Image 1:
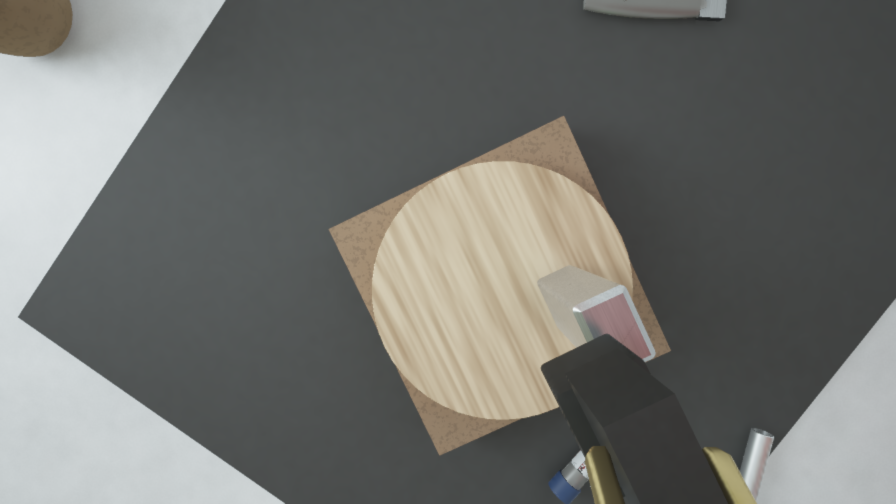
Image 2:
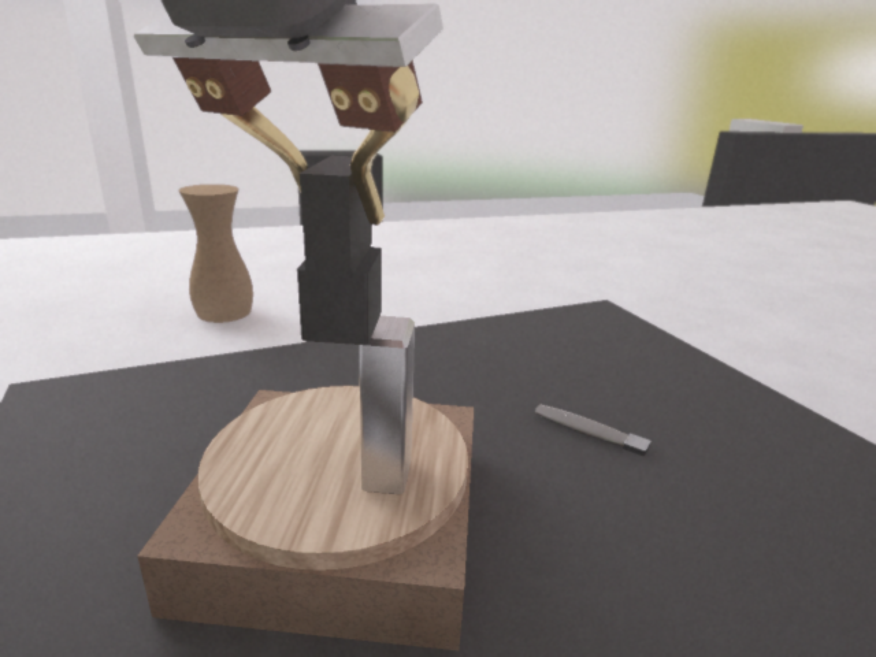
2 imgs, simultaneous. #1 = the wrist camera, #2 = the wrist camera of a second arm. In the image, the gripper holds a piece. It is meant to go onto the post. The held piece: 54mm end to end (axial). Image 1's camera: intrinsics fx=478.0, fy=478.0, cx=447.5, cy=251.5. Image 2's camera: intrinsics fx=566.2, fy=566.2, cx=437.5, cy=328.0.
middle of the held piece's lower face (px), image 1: (595, 393)
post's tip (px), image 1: (616, 333)
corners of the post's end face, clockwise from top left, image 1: (581, 312), (622, 292), (651, 354), (609, 373)
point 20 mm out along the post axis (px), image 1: (642, 352)
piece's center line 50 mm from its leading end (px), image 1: (674, 491)
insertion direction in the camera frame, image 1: [0.02, -0.07, 1.00]
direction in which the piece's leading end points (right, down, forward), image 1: [0.02, -0.07, 1.00]
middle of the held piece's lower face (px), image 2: (343, 325)
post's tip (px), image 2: (388, 327)
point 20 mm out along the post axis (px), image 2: (388, 275)
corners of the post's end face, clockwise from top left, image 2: (375, 315), (410, 317), (402, 340), (364, 337)
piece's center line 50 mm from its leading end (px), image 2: (339, 177)
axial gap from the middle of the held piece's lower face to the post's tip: 5.0 mm
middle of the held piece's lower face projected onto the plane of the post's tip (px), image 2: (344, 338)
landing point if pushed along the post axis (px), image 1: (590, 387)
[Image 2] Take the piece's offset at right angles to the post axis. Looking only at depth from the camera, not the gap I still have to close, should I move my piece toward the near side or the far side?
Toward the far side.
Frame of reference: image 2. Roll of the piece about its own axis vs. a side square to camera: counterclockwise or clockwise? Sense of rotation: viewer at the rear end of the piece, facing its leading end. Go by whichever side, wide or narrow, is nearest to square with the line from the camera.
clockwise
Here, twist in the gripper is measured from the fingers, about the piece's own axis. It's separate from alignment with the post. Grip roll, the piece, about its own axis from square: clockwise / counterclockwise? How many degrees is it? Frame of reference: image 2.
counterclockwise, 27°
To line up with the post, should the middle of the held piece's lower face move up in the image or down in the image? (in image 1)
up
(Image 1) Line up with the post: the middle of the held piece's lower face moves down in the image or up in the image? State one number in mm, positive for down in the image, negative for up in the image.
-16.4
